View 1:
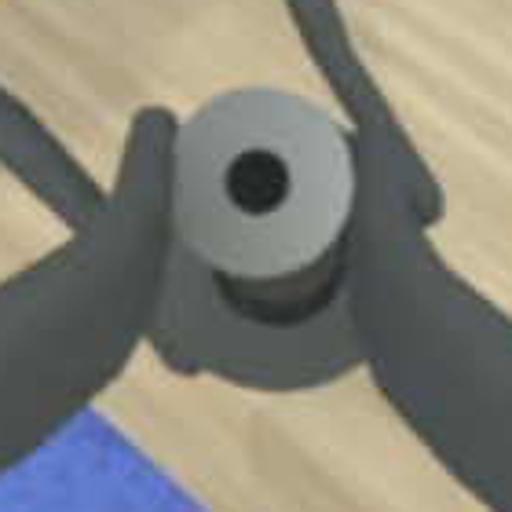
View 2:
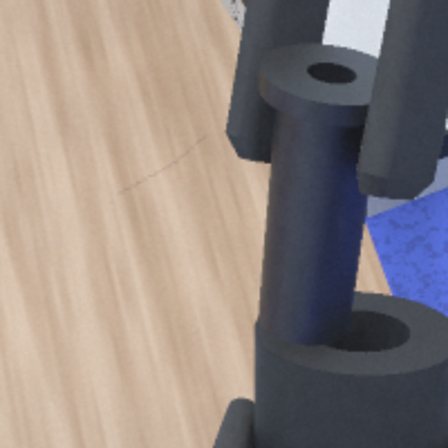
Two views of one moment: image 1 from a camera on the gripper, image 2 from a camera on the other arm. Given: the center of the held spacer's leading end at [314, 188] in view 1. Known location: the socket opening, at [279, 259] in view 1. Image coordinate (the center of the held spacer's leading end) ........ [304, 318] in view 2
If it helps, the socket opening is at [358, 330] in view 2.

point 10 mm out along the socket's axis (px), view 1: [279, 276]
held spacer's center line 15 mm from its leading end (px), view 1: [285, 184]
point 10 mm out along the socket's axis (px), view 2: [363, 242]
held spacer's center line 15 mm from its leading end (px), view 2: [318, 190]
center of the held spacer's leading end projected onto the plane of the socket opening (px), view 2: [303, 340]
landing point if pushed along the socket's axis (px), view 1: [313, 185]
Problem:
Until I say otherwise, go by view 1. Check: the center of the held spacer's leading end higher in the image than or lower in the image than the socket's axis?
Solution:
higher
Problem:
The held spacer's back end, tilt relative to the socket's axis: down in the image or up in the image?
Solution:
up
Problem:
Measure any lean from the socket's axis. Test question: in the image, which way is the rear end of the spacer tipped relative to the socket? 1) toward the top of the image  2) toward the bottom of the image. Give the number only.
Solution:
1
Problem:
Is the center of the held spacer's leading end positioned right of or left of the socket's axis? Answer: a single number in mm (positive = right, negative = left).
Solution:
2.9
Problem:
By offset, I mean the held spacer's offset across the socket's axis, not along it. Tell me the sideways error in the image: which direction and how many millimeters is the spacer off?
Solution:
Right, 2.9 mm
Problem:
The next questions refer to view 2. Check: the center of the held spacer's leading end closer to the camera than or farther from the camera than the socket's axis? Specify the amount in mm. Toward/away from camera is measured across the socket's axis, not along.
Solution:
3.5 mm closer
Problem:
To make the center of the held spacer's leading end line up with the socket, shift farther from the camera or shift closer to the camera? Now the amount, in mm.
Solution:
3.5 mm farther
